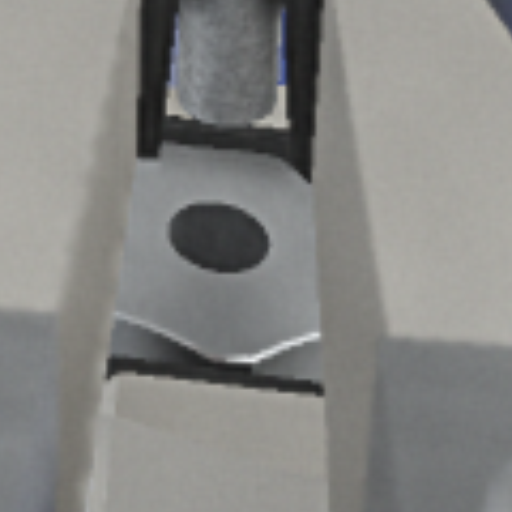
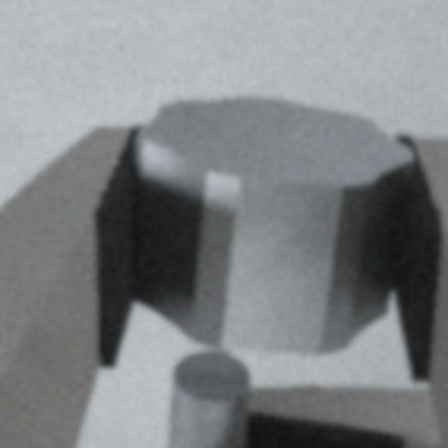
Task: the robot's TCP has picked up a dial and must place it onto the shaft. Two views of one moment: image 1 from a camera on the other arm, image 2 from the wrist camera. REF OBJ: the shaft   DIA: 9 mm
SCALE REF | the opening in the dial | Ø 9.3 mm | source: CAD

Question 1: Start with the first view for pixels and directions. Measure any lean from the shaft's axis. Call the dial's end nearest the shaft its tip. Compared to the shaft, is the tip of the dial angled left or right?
Right.

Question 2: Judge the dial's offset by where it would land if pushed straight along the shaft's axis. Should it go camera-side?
No.

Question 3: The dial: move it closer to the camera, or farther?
Farther
